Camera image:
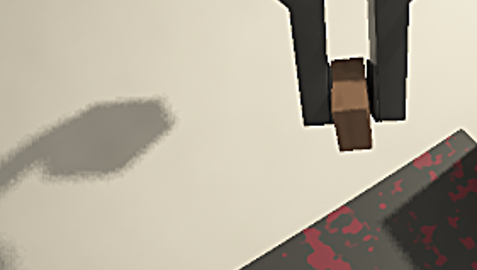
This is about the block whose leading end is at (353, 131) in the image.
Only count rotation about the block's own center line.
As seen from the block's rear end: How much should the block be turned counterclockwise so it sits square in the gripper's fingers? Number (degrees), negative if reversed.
+7
